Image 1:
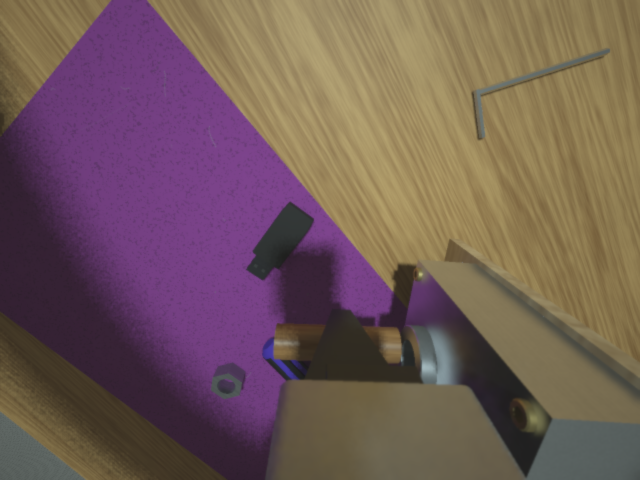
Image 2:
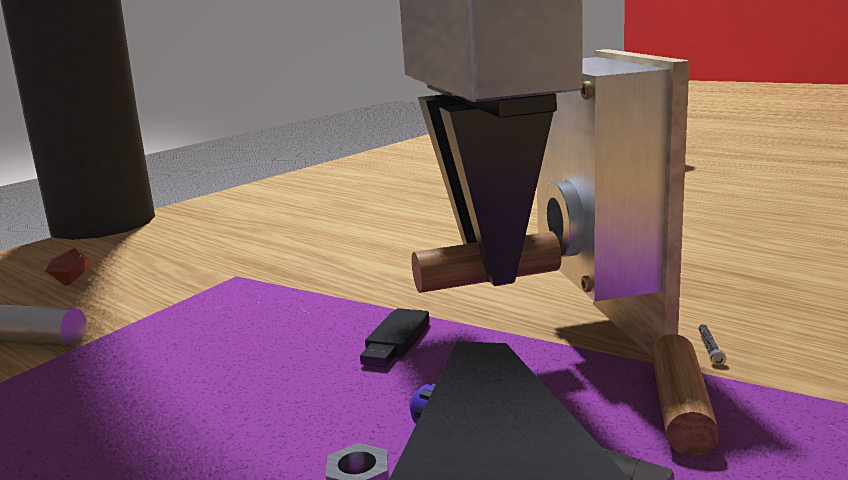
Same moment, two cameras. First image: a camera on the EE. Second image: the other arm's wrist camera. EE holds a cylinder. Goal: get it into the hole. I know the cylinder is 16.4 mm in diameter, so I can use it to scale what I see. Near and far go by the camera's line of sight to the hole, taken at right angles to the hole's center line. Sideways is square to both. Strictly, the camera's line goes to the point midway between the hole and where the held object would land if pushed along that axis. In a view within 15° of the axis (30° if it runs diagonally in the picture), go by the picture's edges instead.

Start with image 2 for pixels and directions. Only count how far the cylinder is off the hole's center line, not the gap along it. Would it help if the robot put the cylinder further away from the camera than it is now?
No
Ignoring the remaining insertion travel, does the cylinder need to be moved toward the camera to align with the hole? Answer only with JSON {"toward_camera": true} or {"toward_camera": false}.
{"toward_camera": true}
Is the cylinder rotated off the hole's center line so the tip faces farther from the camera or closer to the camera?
farther
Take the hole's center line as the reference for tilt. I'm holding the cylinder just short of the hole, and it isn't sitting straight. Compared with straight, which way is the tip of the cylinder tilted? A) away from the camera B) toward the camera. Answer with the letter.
A
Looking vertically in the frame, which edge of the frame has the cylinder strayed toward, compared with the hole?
The bottom edge
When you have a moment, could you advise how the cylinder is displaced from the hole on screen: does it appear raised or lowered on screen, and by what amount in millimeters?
Lowered, 12.5 mm
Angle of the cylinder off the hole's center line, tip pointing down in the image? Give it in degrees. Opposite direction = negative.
-0.9
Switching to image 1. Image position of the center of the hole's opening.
(407, 361)
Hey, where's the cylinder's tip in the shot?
(396, 345)
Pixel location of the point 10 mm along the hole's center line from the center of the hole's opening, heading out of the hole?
(385, 360)
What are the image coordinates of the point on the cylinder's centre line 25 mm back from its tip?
(344, 343)
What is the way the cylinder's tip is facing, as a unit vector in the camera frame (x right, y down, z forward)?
[1.00, 0.04, 0.01]
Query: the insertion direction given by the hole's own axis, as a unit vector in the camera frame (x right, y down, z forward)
[1.00, 0.08, 0.03]
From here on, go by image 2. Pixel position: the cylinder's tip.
(553, 251)
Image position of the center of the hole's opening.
(554, 219)
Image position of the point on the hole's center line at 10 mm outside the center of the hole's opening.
(531, 222)
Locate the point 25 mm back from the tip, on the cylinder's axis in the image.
(495, 260)
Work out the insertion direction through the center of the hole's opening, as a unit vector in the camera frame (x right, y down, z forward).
[0.98, -0.13, 0.18]
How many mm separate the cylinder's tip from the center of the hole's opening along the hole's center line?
1.5 mm
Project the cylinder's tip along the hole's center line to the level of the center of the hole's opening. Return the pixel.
(556, 250)
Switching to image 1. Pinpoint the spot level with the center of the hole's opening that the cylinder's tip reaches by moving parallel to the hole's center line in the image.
(399, 345)
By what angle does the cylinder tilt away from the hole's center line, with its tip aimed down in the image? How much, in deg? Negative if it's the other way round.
-1.8
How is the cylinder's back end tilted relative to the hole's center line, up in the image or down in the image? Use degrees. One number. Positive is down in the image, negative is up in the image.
+1.8
